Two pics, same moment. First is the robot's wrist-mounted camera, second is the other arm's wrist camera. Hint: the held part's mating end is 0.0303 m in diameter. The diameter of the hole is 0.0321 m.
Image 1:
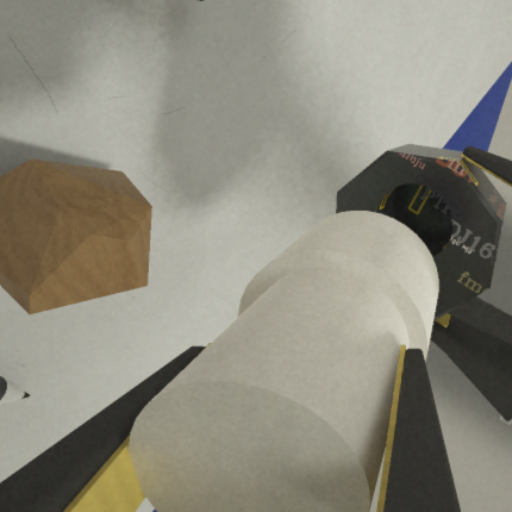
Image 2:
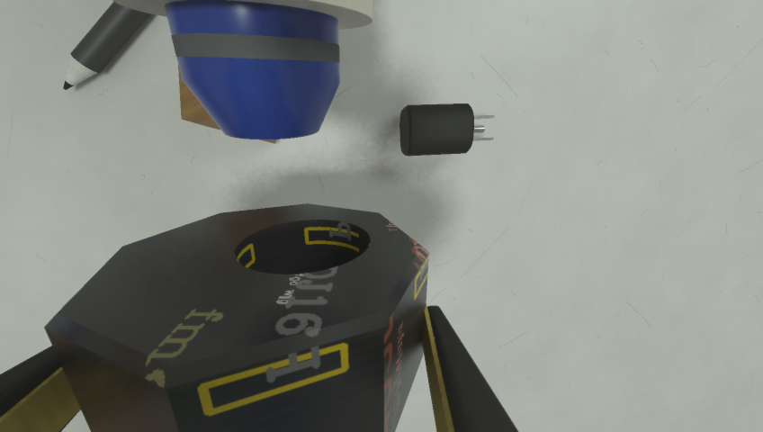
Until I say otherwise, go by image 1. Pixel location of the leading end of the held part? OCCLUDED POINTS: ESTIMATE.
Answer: (381, 253)
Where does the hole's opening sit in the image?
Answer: (413, 222)
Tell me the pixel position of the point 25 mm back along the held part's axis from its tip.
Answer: (361, 287)
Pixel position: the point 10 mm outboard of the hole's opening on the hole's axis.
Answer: (406, 230)
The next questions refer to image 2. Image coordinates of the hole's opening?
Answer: (305, 241)
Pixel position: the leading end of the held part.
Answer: (273, 130)
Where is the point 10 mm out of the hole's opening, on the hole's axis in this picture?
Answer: (302, 202)
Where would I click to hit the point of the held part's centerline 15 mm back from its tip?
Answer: (263, 54)
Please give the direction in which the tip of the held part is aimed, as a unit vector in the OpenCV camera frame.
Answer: [-0.03, 0.90, 0.44]
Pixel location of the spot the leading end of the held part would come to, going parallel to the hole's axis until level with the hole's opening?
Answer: (285, 238)
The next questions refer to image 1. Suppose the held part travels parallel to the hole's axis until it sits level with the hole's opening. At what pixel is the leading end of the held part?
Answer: (403, 231)
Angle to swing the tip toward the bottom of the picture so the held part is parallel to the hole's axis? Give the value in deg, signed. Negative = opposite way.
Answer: 2
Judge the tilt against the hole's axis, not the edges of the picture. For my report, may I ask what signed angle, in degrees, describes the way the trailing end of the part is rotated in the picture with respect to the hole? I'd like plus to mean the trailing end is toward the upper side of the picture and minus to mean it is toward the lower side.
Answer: -2°
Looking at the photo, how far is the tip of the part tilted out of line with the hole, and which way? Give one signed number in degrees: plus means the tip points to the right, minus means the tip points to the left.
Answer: -7°
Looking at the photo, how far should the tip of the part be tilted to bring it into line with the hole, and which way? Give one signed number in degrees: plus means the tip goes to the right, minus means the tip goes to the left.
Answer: 7°
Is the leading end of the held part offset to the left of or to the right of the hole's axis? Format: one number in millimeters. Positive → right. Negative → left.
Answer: -4.4
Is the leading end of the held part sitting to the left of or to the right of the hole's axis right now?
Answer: Left
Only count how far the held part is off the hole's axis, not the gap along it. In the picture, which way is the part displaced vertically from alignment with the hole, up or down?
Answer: Down
